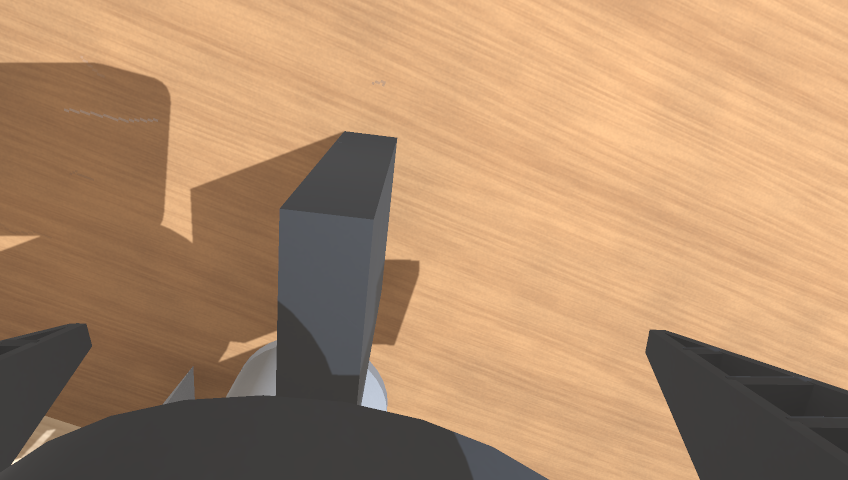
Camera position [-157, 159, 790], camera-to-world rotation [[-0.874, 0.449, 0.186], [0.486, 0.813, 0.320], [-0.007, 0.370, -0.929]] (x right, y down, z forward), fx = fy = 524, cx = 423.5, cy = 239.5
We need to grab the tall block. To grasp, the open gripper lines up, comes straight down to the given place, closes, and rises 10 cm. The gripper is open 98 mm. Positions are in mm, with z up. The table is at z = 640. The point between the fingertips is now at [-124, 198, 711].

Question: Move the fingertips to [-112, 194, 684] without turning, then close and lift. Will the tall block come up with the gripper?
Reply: Yes

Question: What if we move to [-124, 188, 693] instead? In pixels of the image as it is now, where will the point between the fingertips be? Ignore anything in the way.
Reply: [349, 251]

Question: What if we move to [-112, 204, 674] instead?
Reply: [355, 297]

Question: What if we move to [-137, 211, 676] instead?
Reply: [457, 277]

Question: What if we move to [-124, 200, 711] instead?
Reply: [375, 347]
